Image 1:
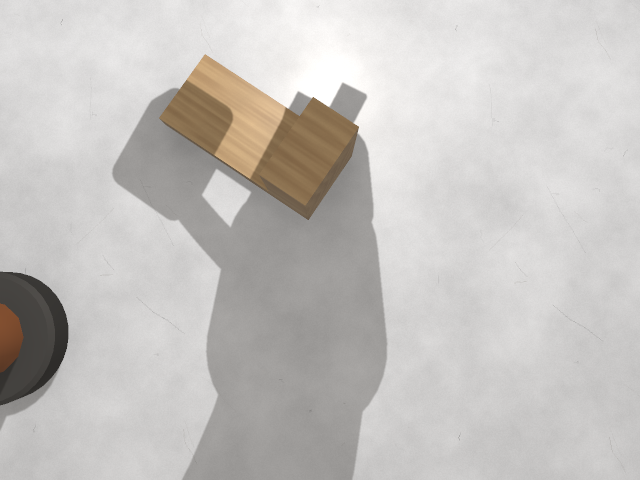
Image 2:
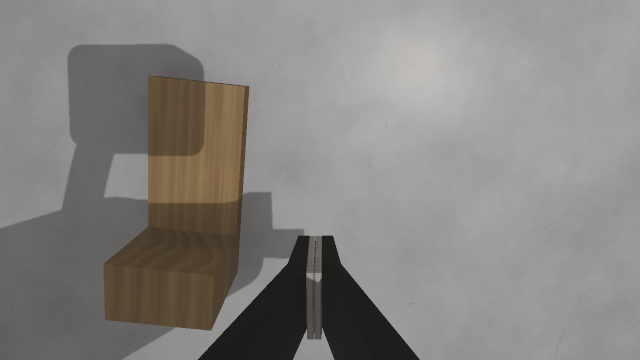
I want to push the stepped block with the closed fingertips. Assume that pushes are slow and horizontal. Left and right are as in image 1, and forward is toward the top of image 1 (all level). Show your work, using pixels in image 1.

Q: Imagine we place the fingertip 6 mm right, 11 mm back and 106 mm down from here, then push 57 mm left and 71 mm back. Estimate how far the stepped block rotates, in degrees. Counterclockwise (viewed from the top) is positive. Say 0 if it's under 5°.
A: Center of mass: (281, 148)
Path: (320, 62) to (240, 157)
Looking along the push, its line passes 23 mm right of the center of mass.
Pushing on the right turns it counterclockwise.
Answer: 47
